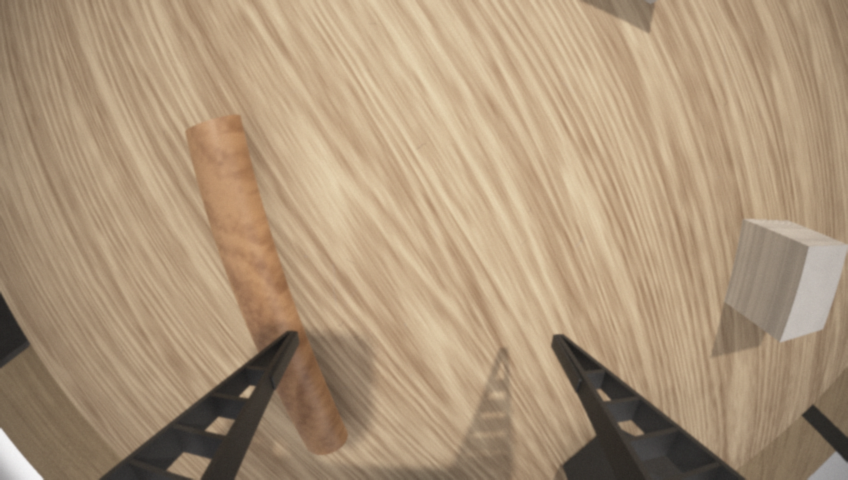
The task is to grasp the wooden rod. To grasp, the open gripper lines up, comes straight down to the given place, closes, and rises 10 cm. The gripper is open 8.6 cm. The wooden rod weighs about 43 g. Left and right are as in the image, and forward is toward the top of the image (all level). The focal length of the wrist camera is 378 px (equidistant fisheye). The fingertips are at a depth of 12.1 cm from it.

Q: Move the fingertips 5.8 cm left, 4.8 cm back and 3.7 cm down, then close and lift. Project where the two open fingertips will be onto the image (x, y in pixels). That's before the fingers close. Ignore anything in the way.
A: (228, 371) and (393, 386)

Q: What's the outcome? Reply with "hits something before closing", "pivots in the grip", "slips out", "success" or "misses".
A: success

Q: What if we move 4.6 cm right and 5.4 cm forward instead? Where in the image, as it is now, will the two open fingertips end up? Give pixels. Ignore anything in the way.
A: (435, 173) and (687, 189)

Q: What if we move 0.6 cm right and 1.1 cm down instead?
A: (324, 322) and (559, 324)
